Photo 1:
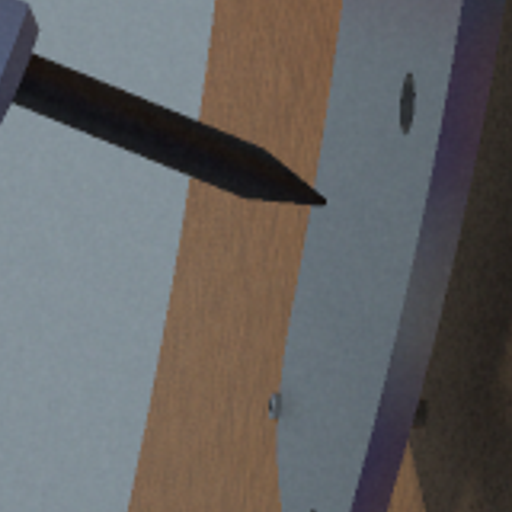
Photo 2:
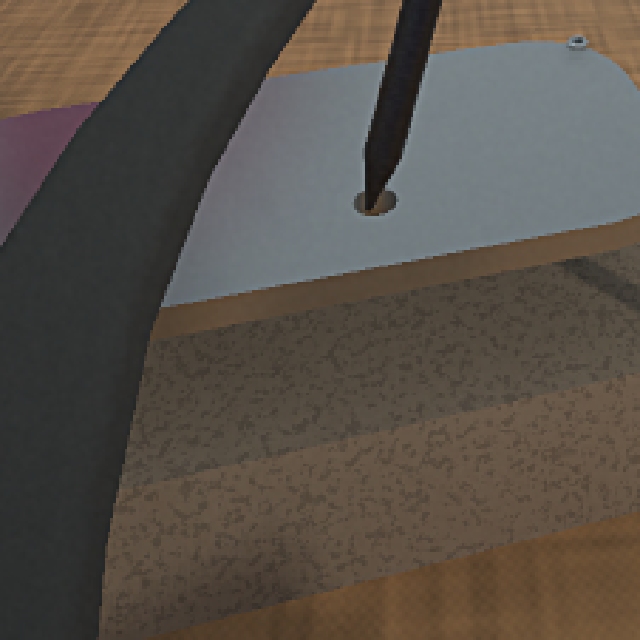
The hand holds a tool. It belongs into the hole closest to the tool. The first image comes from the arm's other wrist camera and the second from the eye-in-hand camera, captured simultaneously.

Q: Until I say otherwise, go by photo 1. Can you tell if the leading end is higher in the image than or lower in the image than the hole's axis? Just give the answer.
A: Lower
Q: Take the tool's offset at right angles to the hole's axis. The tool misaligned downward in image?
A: Yes
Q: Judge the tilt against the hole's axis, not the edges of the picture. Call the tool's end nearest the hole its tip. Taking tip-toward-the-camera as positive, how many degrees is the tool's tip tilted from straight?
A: -4 degrees
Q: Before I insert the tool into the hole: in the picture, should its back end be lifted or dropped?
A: Dropped
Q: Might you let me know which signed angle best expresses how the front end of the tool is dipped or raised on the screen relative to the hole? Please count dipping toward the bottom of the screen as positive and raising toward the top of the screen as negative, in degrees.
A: +18°
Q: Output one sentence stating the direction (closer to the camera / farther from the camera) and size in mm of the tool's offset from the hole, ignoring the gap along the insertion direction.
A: The tool is 16.0 mm closer to the camera.
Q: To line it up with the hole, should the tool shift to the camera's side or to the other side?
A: the other side
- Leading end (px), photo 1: (324, 203)
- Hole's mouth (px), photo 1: (407, 103)
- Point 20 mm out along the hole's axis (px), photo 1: (237, 93)
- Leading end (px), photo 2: (368, 210)
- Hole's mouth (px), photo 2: (375, 201)
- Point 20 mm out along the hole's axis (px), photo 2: (369, 84)
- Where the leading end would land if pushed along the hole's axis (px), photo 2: (372, 289)
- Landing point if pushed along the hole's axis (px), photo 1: (435, 209)
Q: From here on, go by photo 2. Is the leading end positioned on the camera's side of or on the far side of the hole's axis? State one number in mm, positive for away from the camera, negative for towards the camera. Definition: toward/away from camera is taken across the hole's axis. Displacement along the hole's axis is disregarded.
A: -19.4
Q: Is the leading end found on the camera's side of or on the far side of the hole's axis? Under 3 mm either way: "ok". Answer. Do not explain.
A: Camera's side
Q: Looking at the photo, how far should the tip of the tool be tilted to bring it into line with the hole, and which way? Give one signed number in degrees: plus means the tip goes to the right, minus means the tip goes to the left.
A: 17°
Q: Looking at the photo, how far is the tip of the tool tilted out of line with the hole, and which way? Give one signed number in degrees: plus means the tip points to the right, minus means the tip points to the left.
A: -17°
